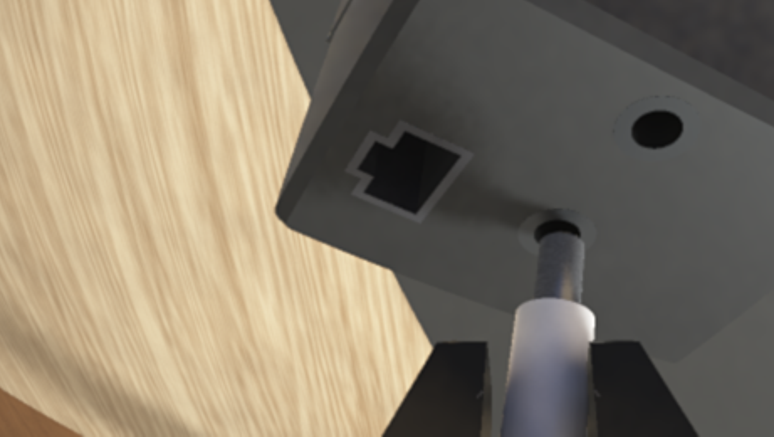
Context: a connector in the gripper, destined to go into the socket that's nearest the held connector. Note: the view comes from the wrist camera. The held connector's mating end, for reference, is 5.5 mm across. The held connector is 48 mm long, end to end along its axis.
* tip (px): [562, 240]
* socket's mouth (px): [557, 234]
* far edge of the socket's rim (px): [557, 249]
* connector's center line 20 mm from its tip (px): [548, 387]
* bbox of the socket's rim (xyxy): [533, 219, 580, 249]
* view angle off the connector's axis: 56 degrees
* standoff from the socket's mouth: 2 mm
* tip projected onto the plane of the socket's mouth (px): [562, 229]
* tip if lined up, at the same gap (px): [557, 245]
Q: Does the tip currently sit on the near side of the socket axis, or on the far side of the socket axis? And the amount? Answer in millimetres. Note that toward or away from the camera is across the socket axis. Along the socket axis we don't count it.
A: near side, 1 mm
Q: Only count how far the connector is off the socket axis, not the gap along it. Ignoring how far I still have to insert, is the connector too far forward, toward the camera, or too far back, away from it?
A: It's too far forward.
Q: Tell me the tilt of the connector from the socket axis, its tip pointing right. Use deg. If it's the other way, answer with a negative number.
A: +6
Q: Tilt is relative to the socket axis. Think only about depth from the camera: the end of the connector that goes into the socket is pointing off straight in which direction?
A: Toward the camera
